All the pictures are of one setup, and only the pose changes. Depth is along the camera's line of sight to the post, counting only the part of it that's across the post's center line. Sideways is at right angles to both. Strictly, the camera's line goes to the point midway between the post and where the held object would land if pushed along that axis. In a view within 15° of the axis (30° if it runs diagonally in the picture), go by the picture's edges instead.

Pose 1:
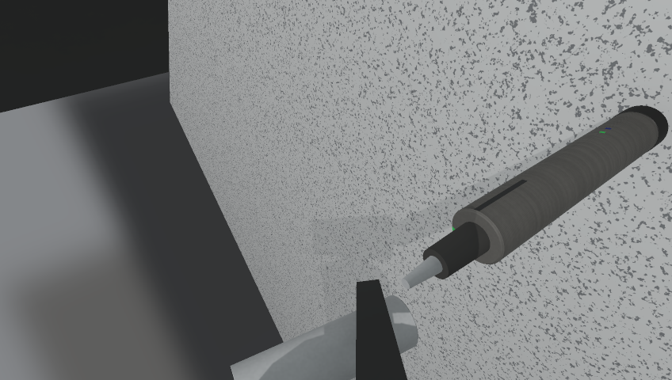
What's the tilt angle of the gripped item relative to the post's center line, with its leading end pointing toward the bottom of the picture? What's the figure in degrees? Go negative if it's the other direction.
+9

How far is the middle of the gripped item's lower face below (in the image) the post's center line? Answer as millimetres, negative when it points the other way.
+6.3

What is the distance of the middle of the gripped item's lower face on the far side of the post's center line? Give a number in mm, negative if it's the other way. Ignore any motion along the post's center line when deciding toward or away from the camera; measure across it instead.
+9.6

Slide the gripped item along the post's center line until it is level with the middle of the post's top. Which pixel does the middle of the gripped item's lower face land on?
(406, 317)

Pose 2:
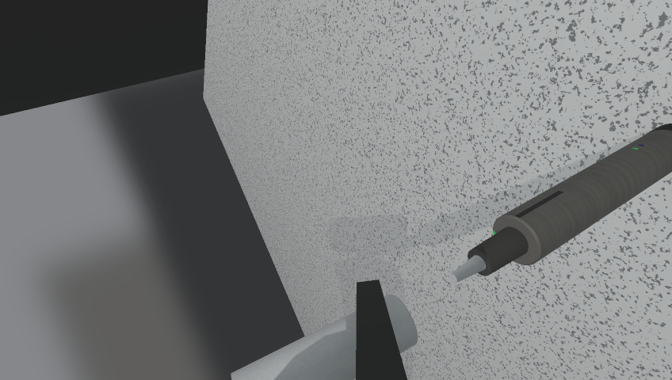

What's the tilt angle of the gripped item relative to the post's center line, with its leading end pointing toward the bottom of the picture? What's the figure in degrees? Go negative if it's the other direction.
+3

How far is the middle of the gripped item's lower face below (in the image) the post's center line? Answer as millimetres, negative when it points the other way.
+1.8

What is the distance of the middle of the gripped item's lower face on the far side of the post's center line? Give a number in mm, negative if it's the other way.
-1.2

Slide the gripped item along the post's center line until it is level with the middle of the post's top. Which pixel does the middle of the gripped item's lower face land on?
(459, 282)

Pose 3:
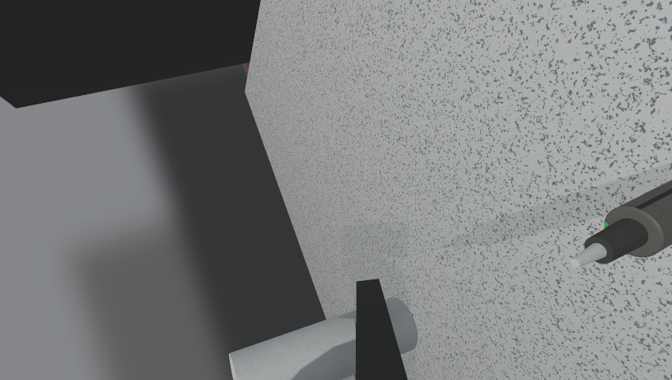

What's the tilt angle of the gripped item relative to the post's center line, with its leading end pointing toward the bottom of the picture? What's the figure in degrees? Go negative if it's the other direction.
+5

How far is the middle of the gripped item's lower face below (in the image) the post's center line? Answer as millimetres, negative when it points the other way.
-6.8

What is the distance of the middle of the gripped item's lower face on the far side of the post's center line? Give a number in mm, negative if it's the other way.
+4.2

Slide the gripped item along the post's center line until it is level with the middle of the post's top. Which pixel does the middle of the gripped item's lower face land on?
(549, 247)

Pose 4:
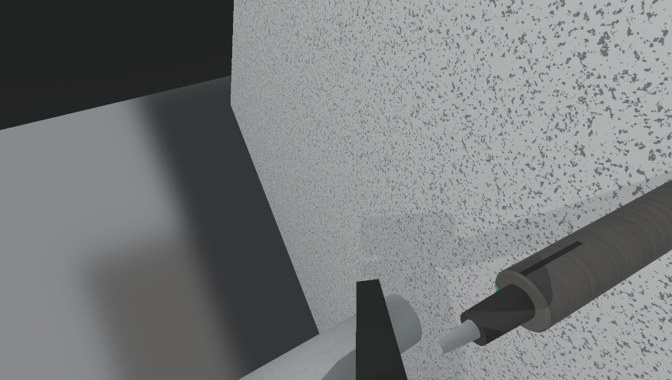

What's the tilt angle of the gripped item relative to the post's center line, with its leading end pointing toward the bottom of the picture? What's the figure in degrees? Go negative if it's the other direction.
-4

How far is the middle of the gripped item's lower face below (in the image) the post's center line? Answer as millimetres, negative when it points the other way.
-9.6

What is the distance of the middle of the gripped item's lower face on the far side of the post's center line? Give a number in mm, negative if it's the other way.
+7.0

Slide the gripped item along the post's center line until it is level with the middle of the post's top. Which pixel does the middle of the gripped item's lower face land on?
(407, 315)

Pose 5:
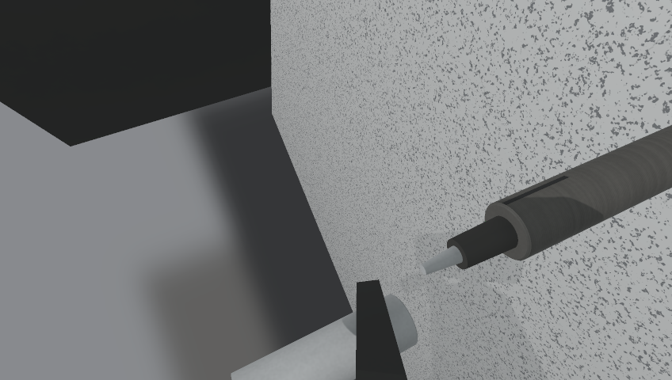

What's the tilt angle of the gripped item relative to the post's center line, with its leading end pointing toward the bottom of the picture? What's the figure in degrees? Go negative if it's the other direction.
-2

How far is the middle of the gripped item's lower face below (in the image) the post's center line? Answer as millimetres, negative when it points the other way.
+8.2

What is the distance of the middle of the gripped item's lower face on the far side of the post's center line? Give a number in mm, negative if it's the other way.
+5.4

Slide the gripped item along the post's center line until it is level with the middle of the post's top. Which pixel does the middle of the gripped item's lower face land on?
(432, 304)

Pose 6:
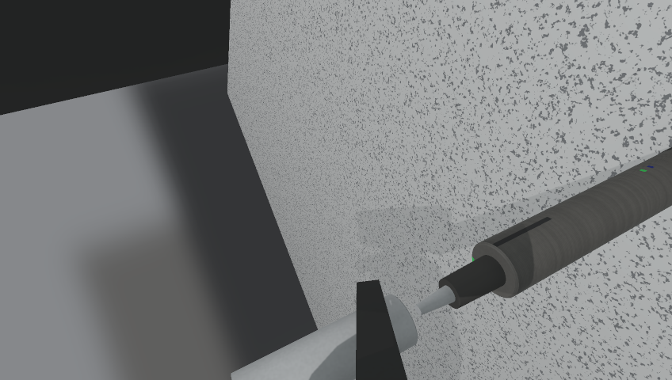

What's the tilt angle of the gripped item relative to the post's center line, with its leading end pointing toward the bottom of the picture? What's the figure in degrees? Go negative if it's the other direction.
0

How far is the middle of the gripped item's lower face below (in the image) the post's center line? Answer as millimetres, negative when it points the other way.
0.0

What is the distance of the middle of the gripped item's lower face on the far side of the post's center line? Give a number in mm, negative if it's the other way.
0.0

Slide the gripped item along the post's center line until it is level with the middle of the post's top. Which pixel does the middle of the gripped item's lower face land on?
(417, 310)

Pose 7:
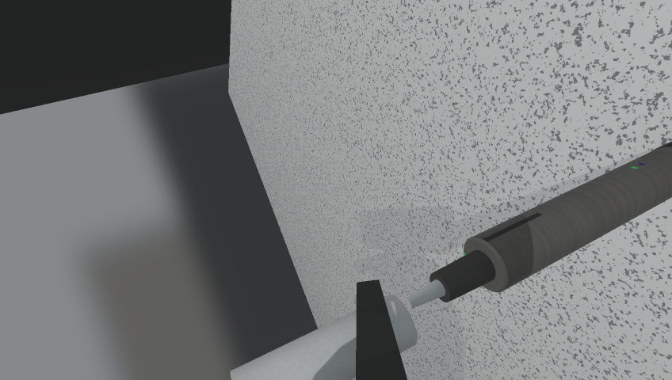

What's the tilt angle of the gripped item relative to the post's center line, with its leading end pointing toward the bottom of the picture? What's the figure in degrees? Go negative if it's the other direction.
+1

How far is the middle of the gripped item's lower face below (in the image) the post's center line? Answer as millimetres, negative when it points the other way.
+2.5

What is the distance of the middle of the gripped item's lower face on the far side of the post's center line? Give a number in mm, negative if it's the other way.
-1.2

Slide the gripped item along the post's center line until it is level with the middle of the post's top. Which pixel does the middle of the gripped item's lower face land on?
(415, 312)

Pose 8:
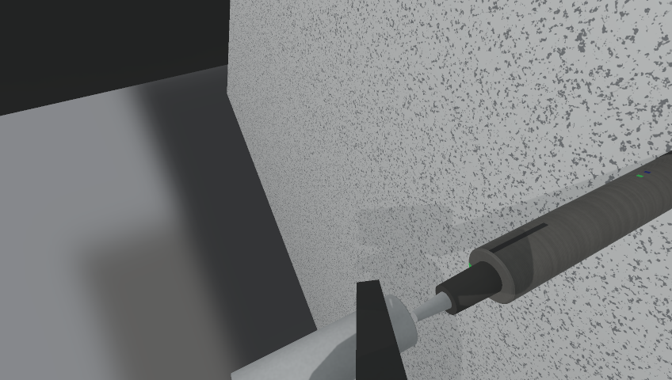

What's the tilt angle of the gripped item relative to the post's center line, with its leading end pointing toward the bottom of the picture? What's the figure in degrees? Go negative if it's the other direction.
0

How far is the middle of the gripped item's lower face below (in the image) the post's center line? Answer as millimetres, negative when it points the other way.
-0.9

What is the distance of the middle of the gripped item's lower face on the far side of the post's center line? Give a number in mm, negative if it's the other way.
-1.2

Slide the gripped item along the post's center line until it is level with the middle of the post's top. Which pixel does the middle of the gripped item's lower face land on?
(414, 312)
